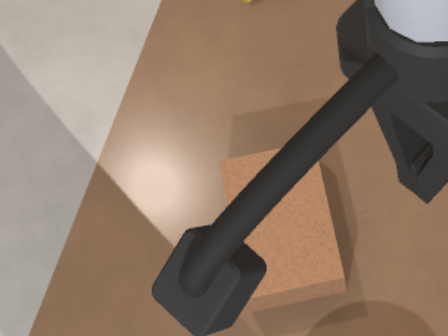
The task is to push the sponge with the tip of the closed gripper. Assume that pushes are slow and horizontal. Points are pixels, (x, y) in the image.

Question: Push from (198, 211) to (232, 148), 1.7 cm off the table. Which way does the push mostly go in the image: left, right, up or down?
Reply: up

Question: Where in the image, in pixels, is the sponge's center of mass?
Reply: (282, 225)

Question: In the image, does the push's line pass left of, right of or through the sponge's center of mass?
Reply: Left of it

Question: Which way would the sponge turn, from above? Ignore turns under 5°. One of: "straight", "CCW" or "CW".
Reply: CW
